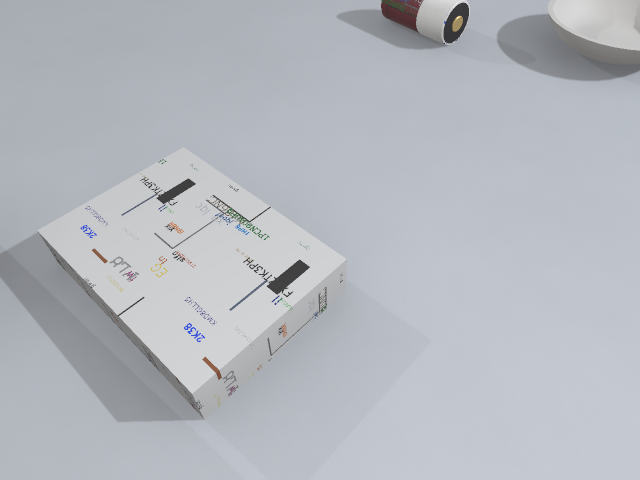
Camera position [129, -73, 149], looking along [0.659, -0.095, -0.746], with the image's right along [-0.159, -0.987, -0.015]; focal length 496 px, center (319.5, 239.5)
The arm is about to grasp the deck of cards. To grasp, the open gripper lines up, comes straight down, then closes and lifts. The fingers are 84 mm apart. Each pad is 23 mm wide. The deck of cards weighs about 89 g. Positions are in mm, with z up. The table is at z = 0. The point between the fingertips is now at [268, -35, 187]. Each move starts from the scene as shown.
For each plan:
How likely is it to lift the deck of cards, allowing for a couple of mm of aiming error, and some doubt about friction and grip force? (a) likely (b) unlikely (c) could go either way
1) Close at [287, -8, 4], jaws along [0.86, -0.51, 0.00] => b
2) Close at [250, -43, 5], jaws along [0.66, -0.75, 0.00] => a
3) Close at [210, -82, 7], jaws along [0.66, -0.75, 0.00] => c
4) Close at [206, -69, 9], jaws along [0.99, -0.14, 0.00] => b
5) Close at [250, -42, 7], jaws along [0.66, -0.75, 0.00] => a
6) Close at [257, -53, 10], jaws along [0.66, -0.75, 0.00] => b
